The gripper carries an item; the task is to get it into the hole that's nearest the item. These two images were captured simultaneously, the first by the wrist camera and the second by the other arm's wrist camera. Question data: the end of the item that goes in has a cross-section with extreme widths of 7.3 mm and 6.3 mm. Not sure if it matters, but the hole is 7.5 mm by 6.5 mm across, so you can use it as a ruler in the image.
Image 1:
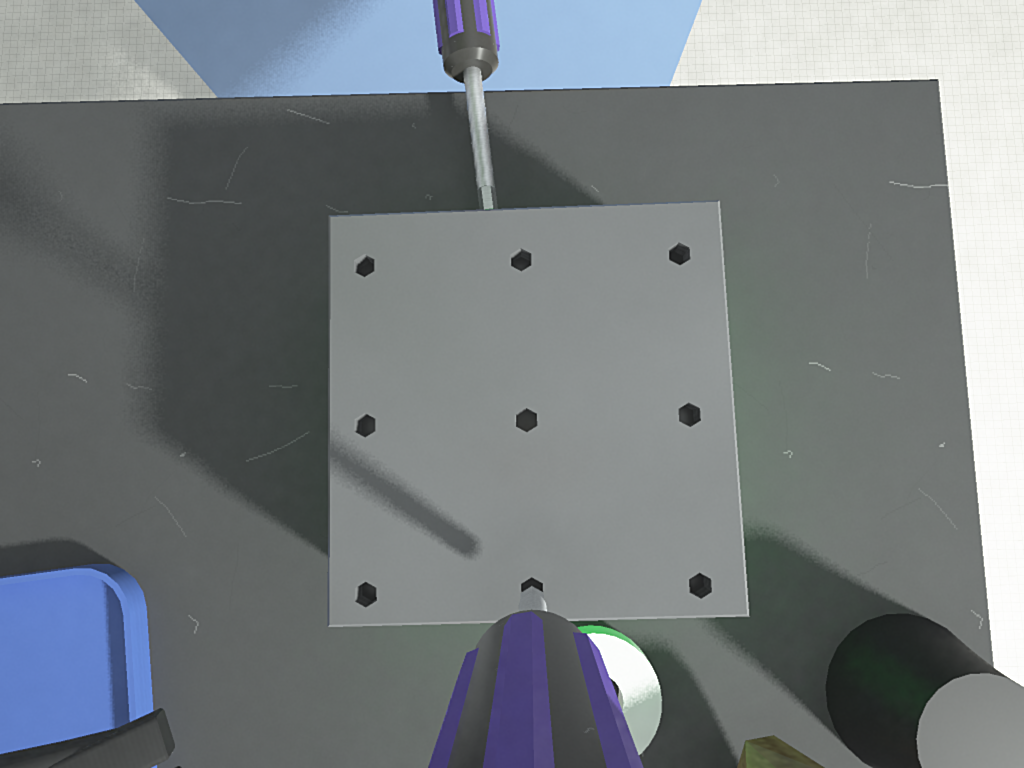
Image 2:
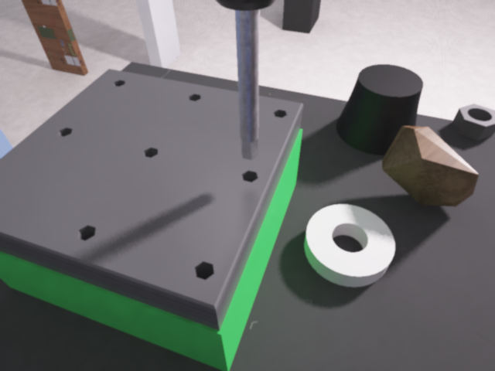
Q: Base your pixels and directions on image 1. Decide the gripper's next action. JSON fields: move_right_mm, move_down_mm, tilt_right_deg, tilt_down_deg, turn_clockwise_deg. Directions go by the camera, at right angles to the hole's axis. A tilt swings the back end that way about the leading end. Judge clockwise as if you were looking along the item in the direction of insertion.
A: {"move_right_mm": 0.0, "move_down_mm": 0.0, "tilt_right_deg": 0, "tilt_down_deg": 0, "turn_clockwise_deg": 0}
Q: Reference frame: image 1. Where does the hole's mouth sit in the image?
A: x=532, y=590
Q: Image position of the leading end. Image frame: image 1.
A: x=532, y=599
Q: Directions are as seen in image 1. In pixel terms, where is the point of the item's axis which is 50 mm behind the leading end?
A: x=533, y=653
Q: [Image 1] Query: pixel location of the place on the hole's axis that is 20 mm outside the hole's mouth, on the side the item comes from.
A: x=532, y=605
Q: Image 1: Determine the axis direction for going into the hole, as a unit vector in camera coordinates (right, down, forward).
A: [0.03, 0.12, 0.99]
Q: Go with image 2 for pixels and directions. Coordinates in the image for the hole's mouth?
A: x=249, y=176
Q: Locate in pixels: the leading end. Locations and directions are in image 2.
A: x=249, y=155
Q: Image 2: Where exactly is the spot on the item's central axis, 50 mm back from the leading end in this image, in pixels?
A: x=247, y=36
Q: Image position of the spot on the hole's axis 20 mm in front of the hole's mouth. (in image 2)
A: x=249, y=141
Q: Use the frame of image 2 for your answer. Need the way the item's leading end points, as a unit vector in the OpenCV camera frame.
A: [0.02, 0.68, 0.73]
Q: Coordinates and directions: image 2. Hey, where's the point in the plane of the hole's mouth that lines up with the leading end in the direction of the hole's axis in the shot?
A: x=249, y=176
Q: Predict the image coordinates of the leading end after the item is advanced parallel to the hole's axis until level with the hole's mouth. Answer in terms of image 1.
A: x=532, y=590
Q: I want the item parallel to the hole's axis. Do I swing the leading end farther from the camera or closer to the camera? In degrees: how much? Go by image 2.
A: 0 degrees
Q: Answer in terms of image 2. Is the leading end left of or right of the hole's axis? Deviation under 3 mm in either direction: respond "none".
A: none
